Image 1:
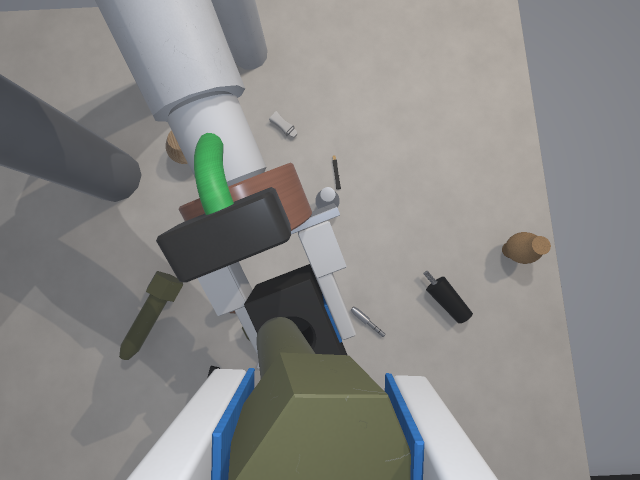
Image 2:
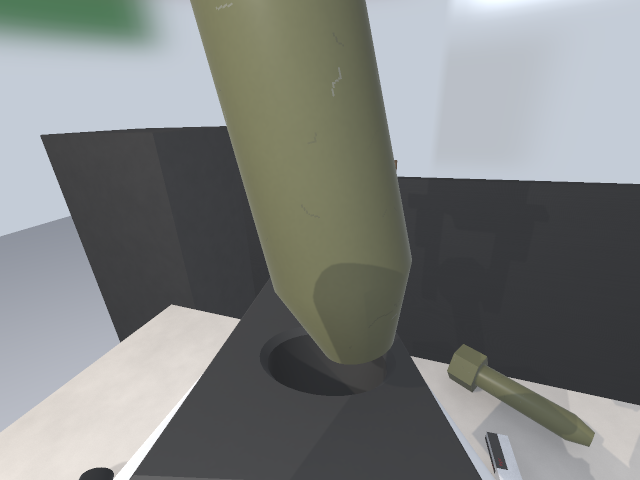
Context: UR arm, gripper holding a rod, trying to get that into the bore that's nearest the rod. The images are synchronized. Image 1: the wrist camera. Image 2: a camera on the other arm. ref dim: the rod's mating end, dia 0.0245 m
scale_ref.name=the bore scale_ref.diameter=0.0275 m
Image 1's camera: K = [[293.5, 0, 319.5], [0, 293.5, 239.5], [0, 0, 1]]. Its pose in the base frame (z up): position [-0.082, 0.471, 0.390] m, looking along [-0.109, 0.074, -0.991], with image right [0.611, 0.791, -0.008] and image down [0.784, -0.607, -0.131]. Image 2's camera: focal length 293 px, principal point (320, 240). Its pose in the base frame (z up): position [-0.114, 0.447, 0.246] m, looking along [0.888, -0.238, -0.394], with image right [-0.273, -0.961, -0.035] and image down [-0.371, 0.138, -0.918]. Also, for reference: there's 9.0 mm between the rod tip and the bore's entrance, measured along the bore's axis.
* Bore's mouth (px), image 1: (292, 339)
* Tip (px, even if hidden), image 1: (276, 331)
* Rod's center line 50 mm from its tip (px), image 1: (287, 362)
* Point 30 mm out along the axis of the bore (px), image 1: (288, 366)
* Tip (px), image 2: (357, 341)
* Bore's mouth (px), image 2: (327, 352)
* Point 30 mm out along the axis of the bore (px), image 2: (333, 224)
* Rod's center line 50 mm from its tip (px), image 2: (290, 53)
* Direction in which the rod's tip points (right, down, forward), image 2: [0.23, 0.95, 0.21]
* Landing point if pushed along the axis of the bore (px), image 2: (355, 385)
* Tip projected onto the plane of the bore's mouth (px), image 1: (277, 325)
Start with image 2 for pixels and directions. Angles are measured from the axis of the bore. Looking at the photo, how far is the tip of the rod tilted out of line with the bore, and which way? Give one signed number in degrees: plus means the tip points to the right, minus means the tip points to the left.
15°
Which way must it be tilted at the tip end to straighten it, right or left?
left
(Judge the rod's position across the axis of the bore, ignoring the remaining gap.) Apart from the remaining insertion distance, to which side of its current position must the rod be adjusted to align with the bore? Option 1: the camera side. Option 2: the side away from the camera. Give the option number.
2
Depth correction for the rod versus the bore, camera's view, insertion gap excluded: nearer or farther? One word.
farther
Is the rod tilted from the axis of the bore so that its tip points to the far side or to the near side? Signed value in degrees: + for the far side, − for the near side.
7
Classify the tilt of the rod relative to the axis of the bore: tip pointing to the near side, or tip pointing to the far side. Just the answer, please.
Far side
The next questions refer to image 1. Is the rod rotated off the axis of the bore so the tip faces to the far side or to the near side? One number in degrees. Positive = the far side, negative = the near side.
13
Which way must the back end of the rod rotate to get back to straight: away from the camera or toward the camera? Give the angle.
Away from the camera, 13°
